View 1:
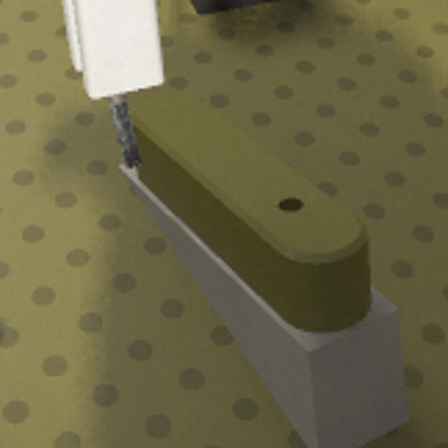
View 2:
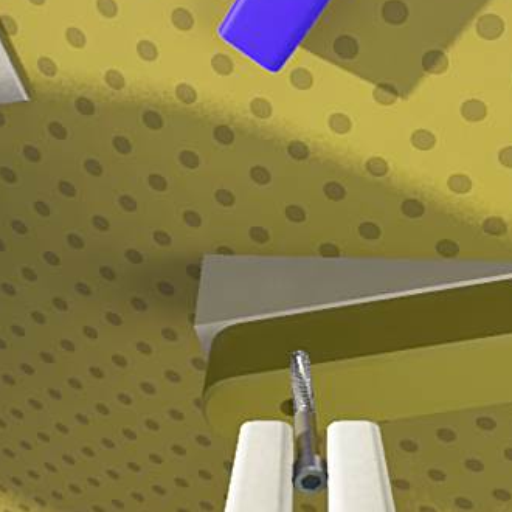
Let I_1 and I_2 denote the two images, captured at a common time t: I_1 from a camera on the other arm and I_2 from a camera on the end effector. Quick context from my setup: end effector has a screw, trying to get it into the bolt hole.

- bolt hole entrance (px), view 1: [290, 205]
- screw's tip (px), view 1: [133, 164]
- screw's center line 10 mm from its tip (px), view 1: [120, 112]
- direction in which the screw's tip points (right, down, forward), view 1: [0.20, 0.93, 0.31]
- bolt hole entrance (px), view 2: [292, 407]
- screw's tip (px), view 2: [299, 358]
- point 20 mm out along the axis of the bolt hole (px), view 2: [289, 506]
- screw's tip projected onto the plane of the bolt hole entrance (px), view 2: [300, 293]
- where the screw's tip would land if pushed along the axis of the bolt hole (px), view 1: [143, 236]

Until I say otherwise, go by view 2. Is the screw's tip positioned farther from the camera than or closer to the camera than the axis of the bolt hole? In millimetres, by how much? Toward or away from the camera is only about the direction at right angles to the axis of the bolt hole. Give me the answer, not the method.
closer, 27.3 mm

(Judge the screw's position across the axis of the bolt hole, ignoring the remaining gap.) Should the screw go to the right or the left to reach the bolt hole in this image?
The left

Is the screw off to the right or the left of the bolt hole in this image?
The right

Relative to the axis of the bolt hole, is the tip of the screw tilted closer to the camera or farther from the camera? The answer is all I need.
farther

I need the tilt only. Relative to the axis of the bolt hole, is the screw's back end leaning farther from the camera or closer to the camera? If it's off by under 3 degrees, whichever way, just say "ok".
closer

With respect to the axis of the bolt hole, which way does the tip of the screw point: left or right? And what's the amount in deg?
left, 4 degrees

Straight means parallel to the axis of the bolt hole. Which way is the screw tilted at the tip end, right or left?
Left

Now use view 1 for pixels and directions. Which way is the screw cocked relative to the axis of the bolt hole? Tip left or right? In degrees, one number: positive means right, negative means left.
6

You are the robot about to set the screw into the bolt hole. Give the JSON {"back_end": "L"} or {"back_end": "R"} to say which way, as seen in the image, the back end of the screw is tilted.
{"back_end": "L"}
